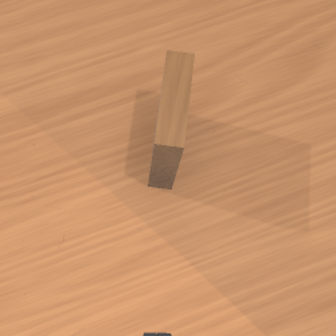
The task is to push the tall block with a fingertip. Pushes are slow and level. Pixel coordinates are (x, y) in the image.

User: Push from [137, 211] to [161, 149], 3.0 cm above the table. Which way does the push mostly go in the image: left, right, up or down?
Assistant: up

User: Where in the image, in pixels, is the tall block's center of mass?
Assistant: [169, 125]

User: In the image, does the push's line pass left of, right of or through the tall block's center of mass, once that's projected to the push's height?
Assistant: Through it

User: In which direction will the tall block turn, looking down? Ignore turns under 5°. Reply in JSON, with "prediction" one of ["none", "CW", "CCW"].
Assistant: {"prediction": "none"}
